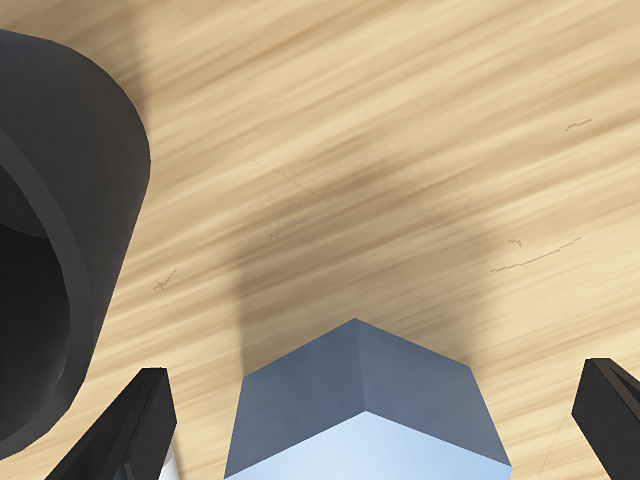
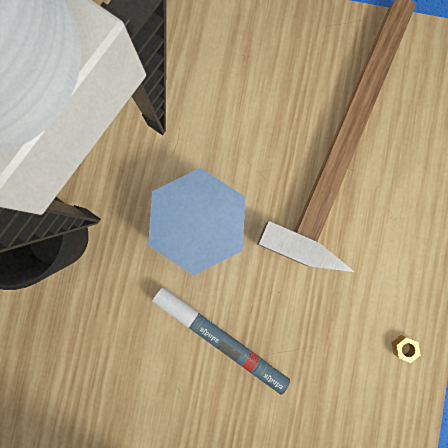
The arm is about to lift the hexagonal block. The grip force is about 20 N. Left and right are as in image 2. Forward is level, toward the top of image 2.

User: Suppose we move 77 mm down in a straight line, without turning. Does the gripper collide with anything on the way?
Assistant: Yes.
